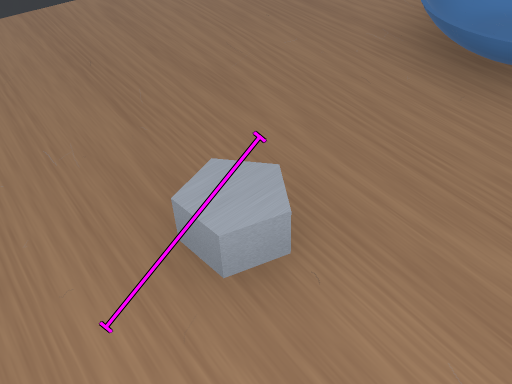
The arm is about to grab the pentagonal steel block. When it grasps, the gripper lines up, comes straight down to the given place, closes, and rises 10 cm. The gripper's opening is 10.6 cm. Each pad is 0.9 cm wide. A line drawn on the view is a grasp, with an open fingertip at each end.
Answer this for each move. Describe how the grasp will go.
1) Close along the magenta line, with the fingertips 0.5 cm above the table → It's held firmly, and lifts cleanly.
